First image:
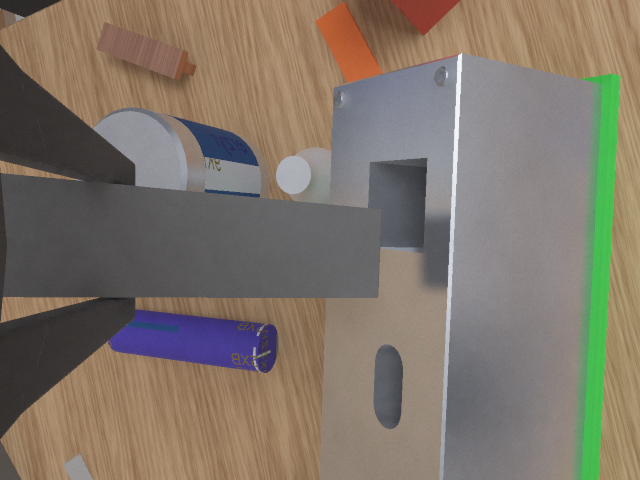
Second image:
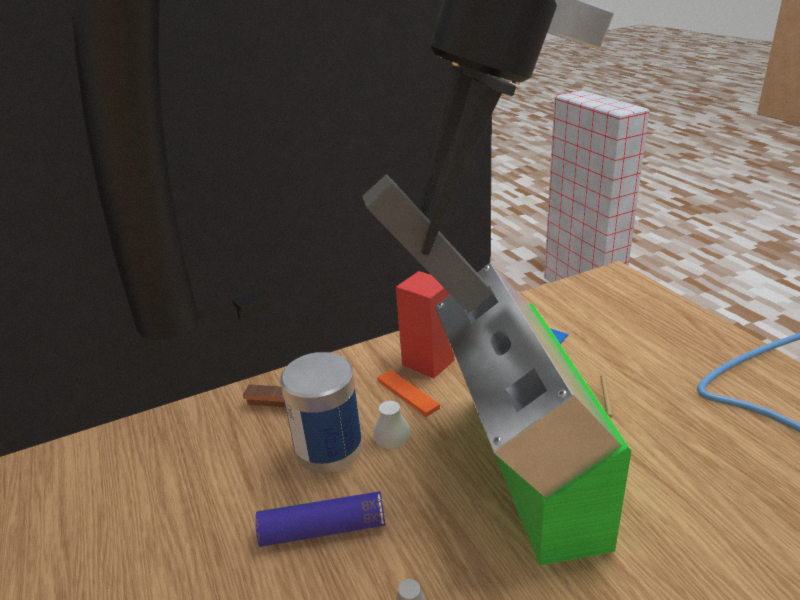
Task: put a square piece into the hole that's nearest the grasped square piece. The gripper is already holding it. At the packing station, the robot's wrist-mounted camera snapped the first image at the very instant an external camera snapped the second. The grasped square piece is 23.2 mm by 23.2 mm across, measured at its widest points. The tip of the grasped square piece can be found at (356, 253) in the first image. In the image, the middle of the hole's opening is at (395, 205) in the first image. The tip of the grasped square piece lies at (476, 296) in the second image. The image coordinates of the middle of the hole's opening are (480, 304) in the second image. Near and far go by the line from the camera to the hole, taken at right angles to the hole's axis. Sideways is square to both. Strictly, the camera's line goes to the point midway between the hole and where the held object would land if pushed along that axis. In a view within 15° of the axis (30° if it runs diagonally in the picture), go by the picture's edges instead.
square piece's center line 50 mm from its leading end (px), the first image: (183, 244)
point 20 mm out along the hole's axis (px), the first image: (338, 202)
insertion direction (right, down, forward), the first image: [0.84, 0.01, 0.54]
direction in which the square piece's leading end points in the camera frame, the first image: [0.84, 0.05, 0.54]
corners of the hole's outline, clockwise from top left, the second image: (462, 306), (488, 285), (498, 302), (471, 323)
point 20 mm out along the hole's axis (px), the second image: (465, 288)
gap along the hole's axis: 16.4 mm
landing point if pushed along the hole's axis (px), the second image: (489, 310)
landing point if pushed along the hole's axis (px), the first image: (401, 252)

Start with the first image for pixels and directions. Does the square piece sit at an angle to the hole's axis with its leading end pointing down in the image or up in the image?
down

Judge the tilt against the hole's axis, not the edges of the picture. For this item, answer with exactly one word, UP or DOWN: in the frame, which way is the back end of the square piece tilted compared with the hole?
UP

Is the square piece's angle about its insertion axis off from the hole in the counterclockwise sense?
Yes.

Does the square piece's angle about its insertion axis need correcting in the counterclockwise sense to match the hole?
No.

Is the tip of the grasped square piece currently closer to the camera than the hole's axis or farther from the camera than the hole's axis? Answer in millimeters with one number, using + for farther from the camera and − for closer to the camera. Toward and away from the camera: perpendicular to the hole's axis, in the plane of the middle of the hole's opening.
-3.6

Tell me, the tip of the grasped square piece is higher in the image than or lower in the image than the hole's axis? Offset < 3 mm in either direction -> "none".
lower

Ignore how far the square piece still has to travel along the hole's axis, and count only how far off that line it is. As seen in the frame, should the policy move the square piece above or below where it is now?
Above
